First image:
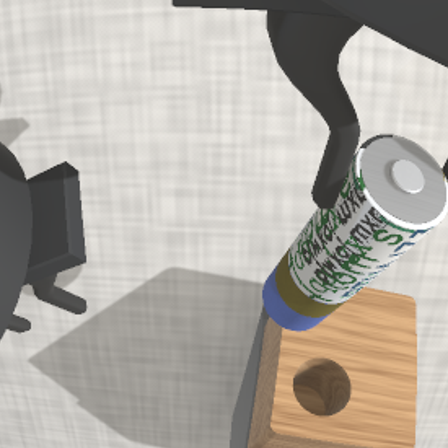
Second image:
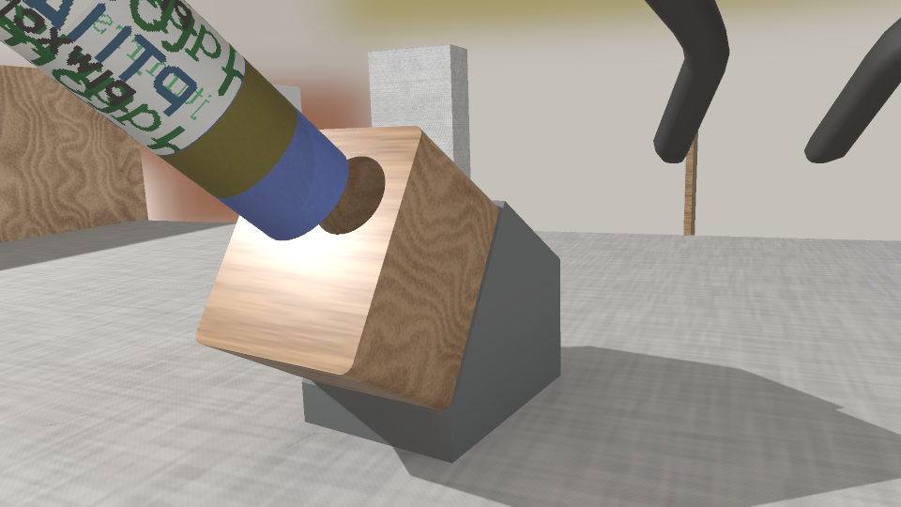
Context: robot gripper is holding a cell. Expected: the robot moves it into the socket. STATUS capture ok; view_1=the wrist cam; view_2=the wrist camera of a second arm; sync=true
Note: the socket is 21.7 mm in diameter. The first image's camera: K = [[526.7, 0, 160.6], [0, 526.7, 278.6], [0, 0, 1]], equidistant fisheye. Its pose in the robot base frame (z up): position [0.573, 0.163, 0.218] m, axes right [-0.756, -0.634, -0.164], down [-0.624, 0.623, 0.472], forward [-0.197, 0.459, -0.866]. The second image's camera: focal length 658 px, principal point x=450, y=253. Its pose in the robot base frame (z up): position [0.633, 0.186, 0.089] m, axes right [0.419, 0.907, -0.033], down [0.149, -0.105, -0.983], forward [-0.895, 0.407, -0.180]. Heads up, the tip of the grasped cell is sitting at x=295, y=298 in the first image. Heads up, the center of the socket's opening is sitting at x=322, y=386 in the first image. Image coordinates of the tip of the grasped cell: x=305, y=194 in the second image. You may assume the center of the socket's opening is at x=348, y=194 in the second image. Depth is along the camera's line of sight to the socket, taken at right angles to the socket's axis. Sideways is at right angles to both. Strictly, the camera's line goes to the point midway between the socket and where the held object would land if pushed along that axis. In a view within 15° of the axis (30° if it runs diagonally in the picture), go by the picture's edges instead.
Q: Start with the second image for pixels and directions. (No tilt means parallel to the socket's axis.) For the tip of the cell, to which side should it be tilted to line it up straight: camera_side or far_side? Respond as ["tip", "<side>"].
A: ["tip", "far_side"]
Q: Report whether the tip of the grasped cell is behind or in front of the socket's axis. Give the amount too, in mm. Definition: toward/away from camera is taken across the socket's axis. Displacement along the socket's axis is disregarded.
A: In front, 23.7 mm
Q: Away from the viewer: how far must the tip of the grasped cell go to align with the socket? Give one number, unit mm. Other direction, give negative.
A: 23.7
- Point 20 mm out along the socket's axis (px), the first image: x=341, y=366
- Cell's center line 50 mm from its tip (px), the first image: x=363, y=224
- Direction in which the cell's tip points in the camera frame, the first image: [-0.08, 0.35, 0.93]
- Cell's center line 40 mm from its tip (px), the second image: x=125, y=42
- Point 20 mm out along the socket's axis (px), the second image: x=295, y=155
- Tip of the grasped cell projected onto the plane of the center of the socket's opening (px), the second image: x=395, y=254
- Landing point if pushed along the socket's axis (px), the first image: x=273, y=338
